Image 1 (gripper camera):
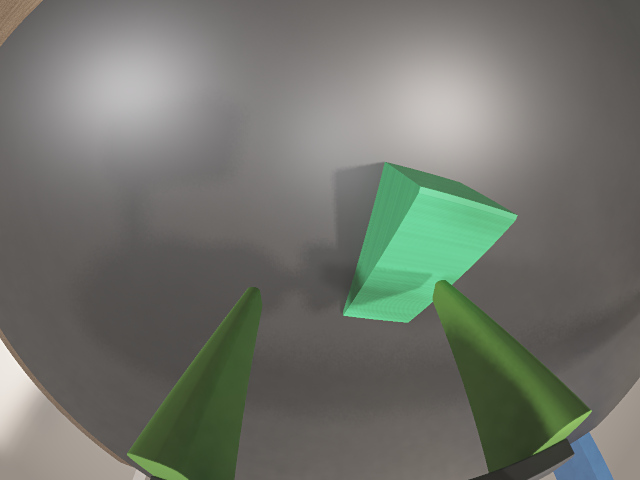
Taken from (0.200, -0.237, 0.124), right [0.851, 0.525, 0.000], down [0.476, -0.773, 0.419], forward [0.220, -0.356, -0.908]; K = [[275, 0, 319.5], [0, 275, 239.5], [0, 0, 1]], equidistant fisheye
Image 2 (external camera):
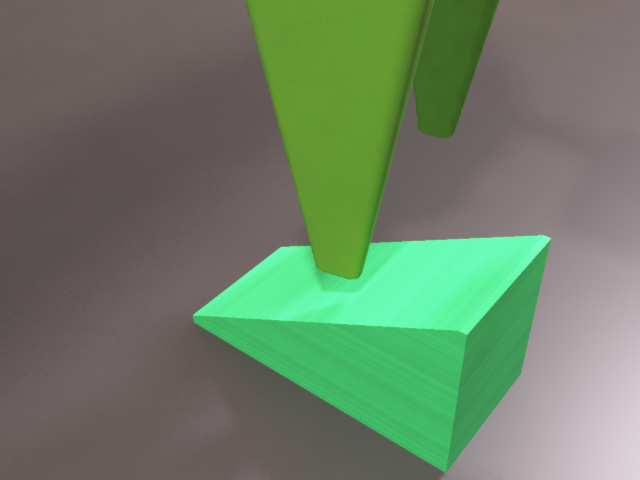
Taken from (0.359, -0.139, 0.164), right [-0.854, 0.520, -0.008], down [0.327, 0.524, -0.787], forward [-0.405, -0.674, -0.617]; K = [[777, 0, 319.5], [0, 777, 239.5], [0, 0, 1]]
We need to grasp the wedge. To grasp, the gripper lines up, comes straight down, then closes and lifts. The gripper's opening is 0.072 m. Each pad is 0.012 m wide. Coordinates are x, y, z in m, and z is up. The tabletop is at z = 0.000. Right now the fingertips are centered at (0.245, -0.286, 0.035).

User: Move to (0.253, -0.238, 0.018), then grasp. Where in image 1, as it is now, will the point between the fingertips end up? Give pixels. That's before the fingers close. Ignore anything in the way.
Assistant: (424, 196)

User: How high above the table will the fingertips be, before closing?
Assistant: 0.018 m

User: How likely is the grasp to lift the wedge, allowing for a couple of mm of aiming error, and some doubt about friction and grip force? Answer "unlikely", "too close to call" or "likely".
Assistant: likely
